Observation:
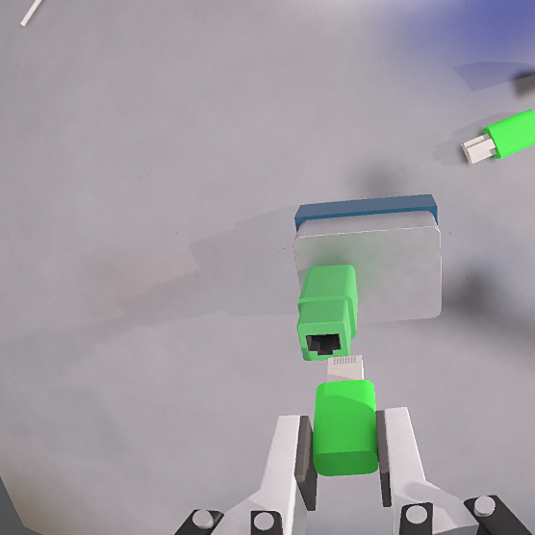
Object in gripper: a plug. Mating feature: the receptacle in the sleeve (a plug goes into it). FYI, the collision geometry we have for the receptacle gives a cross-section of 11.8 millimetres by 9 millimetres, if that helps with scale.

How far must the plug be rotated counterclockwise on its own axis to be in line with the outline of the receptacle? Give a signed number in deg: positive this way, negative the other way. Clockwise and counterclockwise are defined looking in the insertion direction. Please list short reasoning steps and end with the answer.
Across its tip, its midline runs from [329, 364] to [362, 361]
Matched to the receptacle, that would run from [329, 364] to [362, 361]
So it's rolled about 0°
=> 0
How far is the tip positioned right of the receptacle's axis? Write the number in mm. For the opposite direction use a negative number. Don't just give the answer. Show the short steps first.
Tip at [345, 363], receptacle at [323, 342]
Gap along the axis ≈ 11.9 mm
Pushed straight in, it lands at [347, 342]
Its miss has a component of 23.9 px right
Scale that way ≈ 2.66 px/mm
Offset = 23.9 / 2.66 = 9.0 mm
=> 9.0
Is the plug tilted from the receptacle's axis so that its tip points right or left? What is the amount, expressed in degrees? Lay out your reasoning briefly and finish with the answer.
Tip at [345, 363]
30 mm back along its center line: [345, 428]
If it were straight, that would be at [340, 426]
The difference has a component of 5.6 px right
At about 3.36 px/mm, that's 5.6 / 3.36 = 1.7 mm
Its back end leans asin(1.7 / 30) = 3° that way, so its tip points left
=> left, 3°
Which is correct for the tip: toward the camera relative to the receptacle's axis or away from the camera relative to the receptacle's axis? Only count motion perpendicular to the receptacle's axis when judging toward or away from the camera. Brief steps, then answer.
Tip at [345, 363], receptacle at [323, 342]
Gap along the axis ≈ 11.9 mm
Pushed straight in, it lands at [347, 342]
Its miss has a component of 2.4 px toward the camera
Scale that way ≈ 2.12 px/mm
Offset = 2.4 / 2.12 = 1.1 mm
=> toward
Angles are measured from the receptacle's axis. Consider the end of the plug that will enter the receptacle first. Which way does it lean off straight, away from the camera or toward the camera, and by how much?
Toward the camera, 2°
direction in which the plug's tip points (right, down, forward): [0.00, -0.49, 0.87]
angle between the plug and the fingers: 0°
